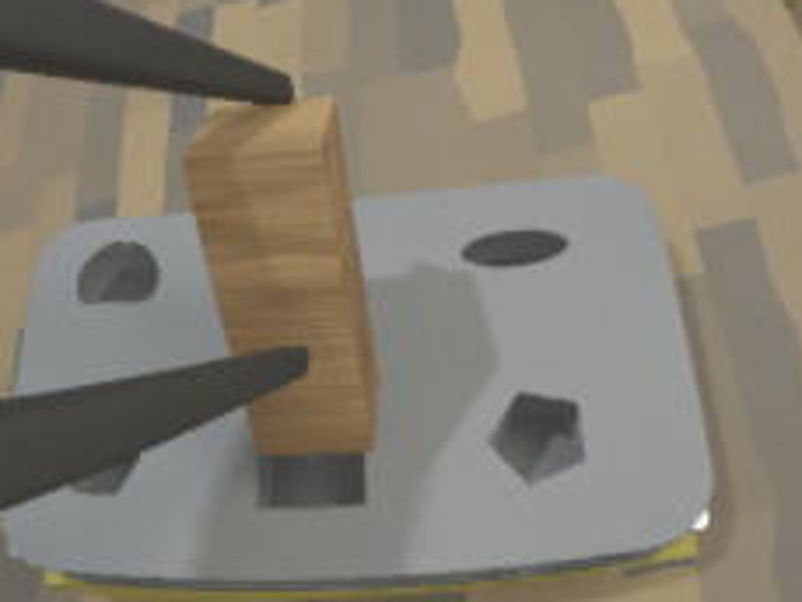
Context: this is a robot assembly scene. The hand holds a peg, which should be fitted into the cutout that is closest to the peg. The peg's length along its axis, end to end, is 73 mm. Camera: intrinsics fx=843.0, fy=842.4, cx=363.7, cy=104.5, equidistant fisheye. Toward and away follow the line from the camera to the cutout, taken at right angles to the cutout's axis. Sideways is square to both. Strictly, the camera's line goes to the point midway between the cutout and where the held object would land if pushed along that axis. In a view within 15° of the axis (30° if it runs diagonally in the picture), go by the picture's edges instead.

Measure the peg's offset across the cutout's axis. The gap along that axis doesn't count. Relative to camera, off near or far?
Far
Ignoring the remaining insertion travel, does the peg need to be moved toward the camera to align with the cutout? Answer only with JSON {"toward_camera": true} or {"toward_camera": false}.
{"toward_camera": true}
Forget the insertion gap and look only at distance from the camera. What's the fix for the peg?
Move it toward the camera.
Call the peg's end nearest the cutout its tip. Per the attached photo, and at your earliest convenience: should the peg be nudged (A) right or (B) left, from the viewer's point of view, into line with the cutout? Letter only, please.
B
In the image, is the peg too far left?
No
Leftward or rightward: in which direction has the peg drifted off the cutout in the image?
Rightward
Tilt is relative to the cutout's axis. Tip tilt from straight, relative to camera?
27° toward the camera.
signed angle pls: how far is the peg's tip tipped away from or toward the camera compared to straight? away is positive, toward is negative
-27°
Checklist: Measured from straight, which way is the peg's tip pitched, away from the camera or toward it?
The tip is pitched 27° toward the camera.
